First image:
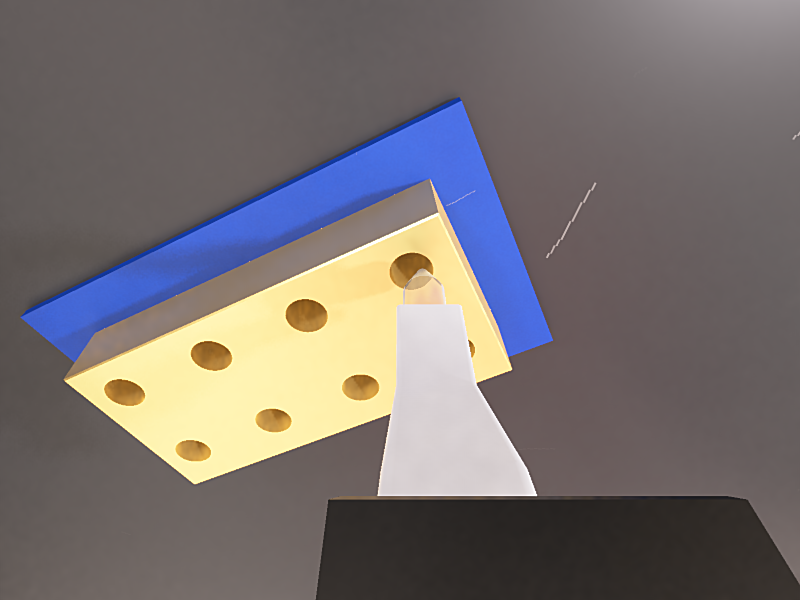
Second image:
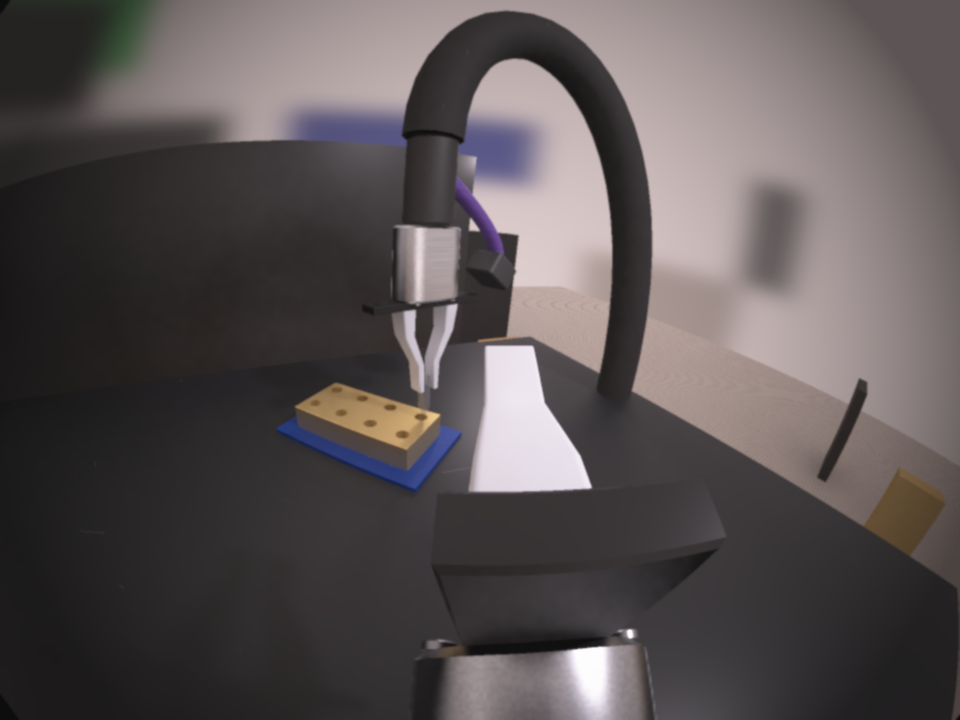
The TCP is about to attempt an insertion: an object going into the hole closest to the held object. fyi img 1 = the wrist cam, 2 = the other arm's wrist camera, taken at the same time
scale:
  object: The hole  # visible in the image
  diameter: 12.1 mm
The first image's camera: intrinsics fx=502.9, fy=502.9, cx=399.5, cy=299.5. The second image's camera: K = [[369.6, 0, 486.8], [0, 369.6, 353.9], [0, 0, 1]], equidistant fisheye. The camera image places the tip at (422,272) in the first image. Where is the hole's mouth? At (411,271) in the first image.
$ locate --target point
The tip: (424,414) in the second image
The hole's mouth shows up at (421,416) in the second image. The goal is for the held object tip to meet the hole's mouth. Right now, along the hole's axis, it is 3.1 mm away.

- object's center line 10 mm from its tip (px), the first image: (423,294)
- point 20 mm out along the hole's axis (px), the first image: (417,317)
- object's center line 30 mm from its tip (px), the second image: (424,384)
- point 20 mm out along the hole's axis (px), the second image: (421,397)
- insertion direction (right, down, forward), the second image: [-0.10, 0.93, 0.36]
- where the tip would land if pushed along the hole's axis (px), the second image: (424,417)
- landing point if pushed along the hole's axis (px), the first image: (421,266)

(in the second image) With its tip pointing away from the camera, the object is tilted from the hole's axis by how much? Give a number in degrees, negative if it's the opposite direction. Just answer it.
-2

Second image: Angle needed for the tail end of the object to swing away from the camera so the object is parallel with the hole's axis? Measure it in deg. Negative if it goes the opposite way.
-2

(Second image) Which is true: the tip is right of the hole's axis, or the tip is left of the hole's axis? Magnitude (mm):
right, 2.9 mm

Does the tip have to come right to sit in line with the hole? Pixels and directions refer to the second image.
no

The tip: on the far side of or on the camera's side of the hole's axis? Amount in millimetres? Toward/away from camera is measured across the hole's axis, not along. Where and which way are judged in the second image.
camera's side, 1.2 mm

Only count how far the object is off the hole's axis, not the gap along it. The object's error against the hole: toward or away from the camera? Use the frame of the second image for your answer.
Toward

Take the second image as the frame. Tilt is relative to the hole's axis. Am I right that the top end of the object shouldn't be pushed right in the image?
No

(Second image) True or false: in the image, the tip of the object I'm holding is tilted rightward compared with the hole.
True

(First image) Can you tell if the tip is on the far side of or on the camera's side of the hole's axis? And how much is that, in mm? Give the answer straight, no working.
camera's side, 1.2 mm

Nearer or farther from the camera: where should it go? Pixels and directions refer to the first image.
farther
